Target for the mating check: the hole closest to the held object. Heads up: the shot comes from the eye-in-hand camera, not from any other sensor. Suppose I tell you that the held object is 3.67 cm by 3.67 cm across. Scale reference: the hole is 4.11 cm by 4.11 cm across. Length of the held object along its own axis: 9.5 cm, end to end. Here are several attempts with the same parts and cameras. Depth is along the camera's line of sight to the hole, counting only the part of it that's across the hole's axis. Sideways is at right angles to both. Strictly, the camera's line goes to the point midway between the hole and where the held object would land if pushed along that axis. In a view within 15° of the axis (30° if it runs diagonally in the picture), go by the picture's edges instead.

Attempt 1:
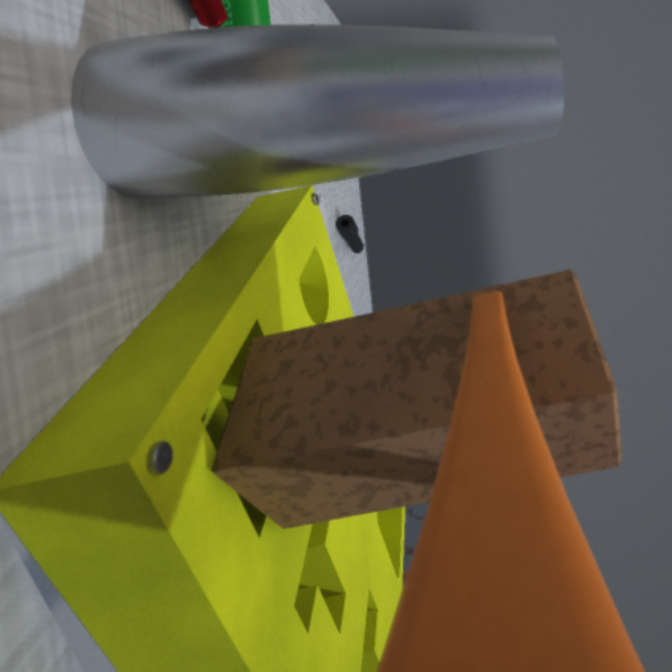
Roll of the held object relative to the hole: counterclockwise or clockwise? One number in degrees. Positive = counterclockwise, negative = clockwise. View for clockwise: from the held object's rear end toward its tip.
17

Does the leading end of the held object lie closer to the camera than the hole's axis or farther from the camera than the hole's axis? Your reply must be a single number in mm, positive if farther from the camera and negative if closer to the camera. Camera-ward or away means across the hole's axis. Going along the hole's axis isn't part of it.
-1.4

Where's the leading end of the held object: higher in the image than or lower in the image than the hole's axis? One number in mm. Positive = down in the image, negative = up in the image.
3.7

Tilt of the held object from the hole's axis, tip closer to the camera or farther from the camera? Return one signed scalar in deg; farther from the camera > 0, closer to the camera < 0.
5

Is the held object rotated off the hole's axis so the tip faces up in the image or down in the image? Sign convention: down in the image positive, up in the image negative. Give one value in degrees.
0

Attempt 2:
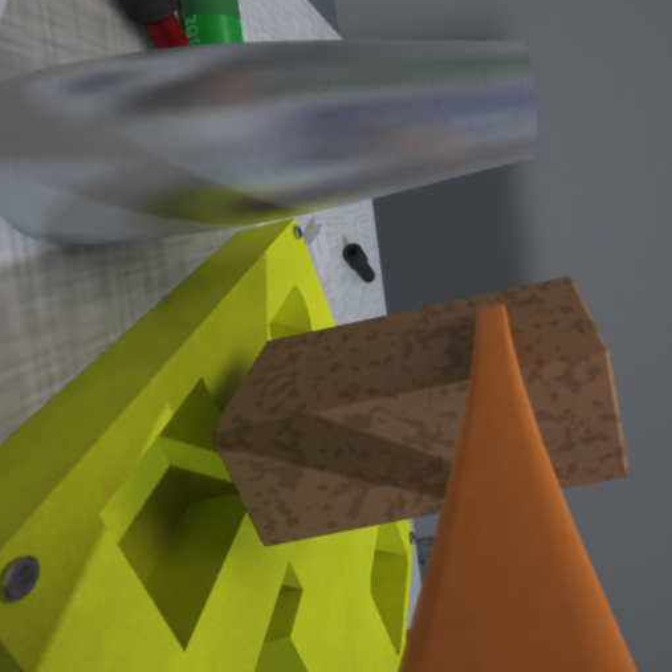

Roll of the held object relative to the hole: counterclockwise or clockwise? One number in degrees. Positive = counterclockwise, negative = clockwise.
0

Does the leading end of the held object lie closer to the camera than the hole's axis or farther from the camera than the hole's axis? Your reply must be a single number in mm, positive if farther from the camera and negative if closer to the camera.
12.8

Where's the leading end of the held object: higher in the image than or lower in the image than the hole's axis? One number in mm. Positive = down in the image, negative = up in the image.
-11.4

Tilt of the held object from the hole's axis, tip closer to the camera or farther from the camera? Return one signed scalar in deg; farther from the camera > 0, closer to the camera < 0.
-1

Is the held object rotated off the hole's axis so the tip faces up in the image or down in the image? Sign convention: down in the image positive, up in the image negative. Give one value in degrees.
-1

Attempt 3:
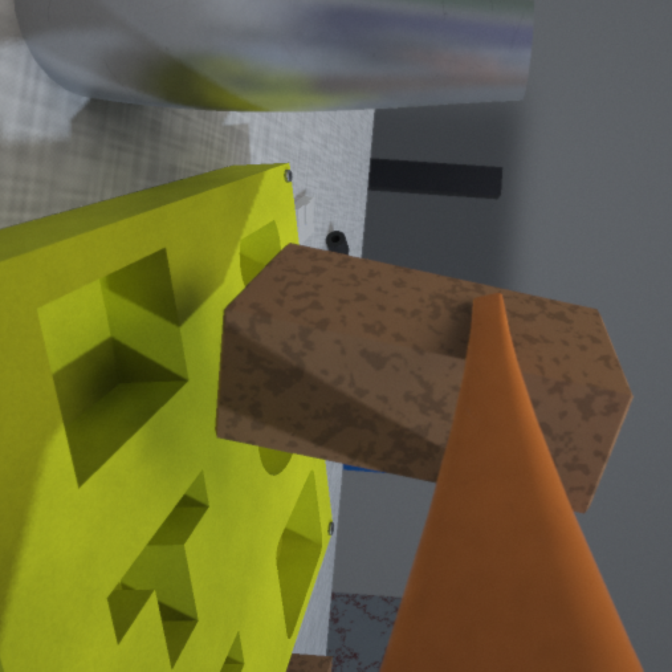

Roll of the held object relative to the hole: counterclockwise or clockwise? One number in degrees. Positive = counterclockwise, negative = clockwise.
7

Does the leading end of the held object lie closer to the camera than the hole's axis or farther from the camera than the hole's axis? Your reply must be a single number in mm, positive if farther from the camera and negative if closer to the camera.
10.8

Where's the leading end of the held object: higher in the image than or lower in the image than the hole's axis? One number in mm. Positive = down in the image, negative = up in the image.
-4.2

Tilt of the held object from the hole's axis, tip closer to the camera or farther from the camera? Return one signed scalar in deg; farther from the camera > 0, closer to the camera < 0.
-7

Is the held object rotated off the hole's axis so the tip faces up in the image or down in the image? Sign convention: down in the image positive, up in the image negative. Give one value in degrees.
-14

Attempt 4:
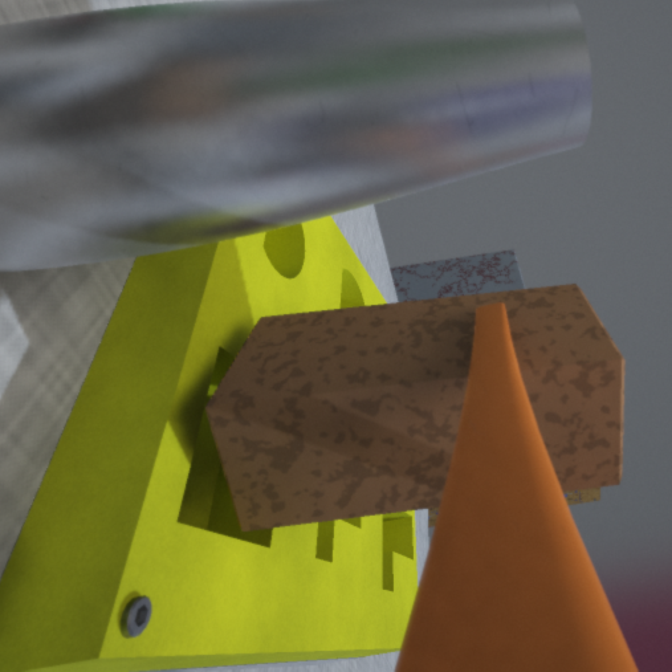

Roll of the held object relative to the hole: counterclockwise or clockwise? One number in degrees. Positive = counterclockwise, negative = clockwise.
-29

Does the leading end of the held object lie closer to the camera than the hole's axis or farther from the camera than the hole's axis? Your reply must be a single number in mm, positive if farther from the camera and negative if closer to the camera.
-7.8

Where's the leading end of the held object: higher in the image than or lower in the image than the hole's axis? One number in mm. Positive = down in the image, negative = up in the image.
-7.9

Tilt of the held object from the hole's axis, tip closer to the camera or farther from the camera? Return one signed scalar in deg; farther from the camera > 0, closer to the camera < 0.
-9

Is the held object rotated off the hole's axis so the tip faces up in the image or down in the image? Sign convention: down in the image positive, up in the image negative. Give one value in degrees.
-5

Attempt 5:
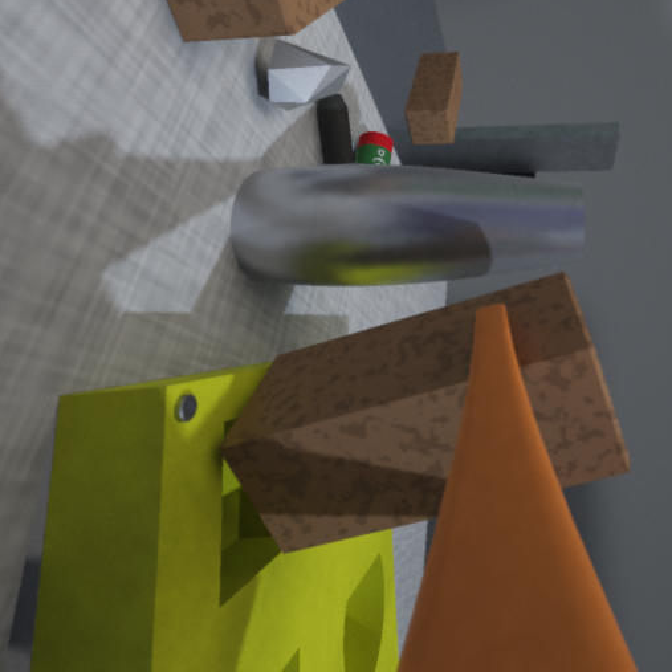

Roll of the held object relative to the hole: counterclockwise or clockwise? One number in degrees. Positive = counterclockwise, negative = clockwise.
33

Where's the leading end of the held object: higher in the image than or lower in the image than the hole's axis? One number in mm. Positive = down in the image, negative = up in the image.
-9.3

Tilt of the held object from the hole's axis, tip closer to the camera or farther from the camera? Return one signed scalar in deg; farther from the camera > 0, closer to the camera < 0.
6

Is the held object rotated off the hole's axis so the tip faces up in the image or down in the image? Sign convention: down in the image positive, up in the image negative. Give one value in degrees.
9

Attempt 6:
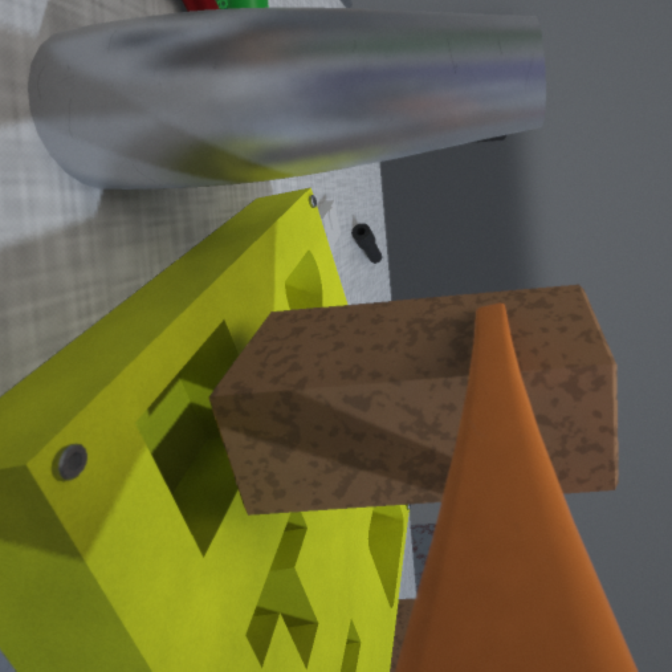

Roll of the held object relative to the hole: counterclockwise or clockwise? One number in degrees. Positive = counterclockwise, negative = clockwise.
0

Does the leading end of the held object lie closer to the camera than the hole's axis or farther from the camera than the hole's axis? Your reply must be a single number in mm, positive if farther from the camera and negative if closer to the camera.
4.7

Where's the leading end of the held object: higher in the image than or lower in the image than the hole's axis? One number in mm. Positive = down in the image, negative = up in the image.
-3.7

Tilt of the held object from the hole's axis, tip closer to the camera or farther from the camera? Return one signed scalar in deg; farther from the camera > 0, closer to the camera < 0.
-3

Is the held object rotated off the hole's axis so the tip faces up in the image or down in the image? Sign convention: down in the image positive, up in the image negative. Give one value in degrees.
-5

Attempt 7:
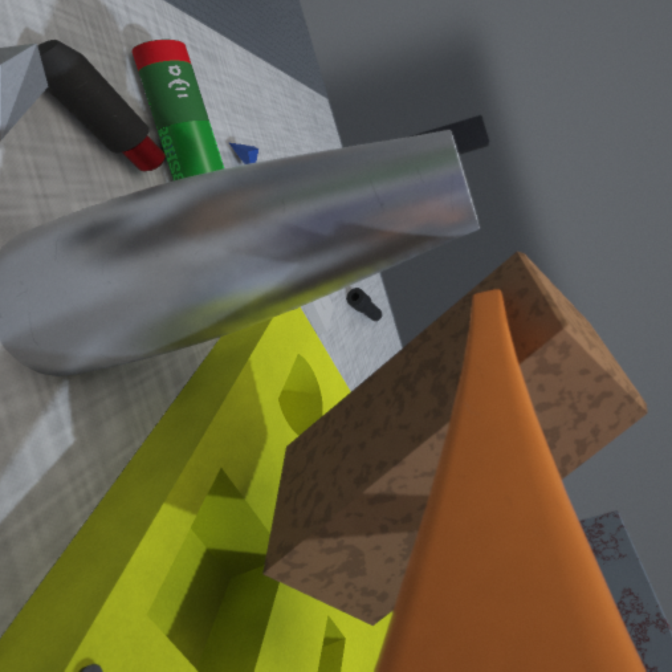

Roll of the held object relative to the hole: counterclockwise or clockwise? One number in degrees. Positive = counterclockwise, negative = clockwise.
7

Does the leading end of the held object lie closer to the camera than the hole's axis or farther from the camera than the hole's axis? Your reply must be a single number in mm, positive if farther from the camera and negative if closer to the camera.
4.3

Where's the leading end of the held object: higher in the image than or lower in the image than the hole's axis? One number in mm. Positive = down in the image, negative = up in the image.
-2.6

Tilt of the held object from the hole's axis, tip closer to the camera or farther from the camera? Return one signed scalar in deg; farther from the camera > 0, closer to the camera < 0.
11

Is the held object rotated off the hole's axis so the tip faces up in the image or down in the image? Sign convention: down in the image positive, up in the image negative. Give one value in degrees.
14

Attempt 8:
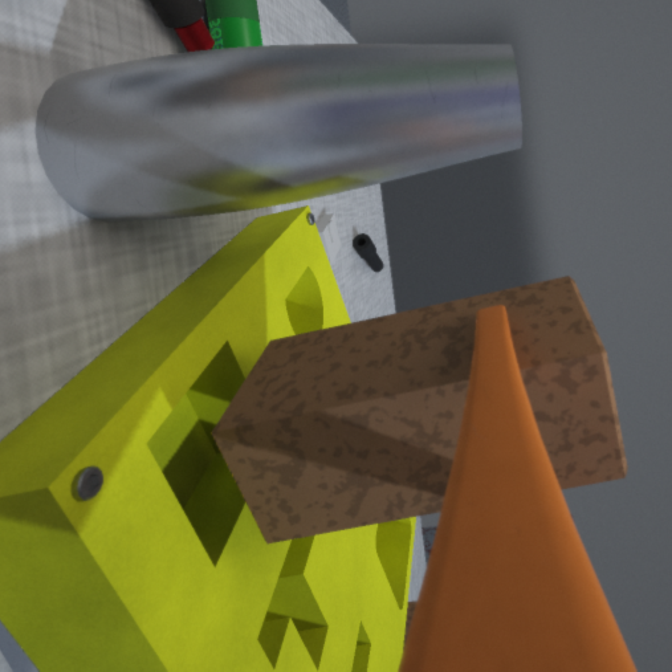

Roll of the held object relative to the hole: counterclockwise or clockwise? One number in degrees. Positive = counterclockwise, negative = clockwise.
0

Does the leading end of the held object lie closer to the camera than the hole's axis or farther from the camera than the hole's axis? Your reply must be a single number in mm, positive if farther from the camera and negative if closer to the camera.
0.0

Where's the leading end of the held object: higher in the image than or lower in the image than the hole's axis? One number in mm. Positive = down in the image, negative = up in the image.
0.0

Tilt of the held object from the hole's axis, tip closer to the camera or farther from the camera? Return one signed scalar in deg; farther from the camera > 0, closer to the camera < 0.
0

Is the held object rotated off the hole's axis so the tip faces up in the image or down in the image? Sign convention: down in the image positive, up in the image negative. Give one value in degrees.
0
